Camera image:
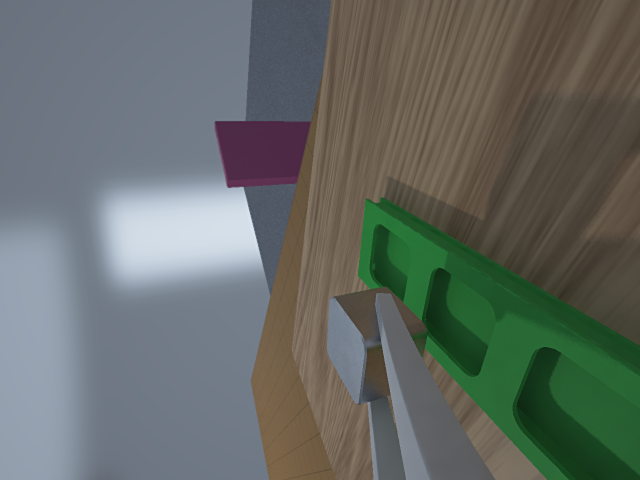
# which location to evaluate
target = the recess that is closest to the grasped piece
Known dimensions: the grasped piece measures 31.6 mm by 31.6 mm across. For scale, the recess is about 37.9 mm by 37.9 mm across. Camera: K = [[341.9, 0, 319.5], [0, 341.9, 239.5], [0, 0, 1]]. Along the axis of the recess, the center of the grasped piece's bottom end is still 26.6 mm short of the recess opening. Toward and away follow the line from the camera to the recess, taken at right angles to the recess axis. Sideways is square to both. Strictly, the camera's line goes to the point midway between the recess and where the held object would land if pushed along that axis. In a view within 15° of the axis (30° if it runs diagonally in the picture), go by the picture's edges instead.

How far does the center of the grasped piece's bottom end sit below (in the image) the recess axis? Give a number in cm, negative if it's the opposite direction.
0.03

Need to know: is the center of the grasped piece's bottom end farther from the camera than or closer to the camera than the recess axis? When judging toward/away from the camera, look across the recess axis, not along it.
Farther

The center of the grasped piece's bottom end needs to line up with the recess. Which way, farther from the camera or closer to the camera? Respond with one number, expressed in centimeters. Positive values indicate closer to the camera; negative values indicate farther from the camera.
0.20

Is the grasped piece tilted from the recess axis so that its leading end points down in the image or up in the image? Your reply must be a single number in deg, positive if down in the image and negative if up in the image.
0
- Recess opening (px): (453, 320)
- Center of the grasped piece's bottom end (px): (399, 334)
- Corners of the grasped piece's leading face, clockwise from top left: (384, 284), (429, 327), (415, 389), (377, 339)
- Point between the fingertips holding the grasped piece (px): (376, 334)
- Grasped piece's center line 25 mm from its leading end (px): (344, 348)
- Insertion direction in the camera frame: [0.93, -0.12, 0.35]
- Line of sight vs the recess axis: 52°
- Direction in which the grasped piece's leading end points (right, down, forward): [0.93, -0.12, 0.35]
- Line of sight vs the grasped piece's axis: 60°
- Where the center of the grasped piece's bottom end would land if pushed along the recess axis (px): (450, 321)
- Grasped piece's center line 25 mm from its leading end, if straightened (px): (344, 348)
